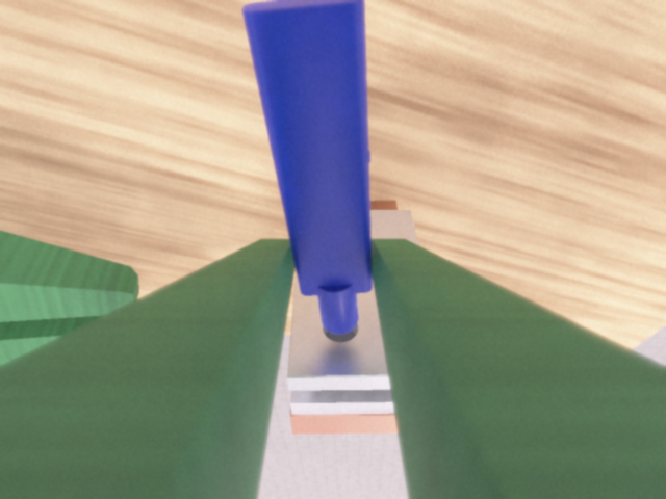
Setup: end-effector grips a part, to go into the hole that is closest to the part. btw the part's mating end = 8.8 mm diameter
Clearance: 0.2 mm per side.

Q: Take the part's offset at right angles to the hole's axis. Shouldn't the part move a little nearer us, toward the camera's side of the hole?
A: No

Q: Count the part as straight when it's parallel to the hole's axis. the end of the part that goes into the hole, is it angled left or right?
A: right
